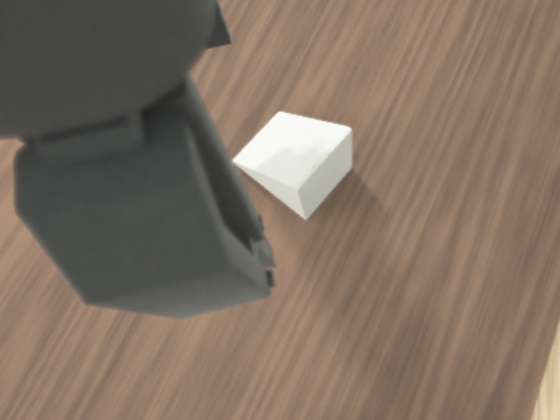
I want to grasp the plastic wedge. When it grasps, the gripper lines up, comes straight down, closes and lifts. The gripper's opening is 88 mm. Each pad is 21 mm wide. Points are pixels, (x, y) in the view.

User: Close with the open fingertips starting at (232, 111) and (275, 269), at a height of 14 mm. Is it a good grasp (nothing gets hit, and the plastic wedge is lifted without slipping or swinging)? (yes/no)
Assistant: no
